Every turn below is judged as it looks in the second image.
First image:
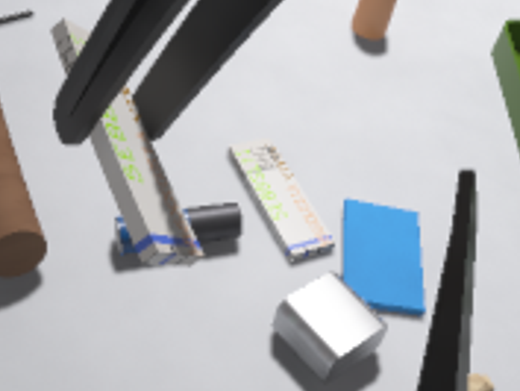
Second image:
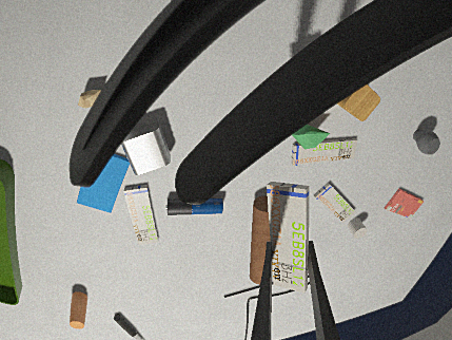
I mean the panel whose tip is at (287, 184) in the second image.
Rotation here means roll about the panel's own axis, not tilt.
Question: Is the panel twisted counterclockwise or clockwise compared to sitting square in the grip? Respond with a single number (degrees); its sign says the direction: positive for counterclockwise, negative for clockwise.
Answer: -24.4
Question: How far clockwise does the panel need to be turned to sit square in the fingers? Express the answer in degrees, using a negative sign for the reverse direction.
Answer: -24.4
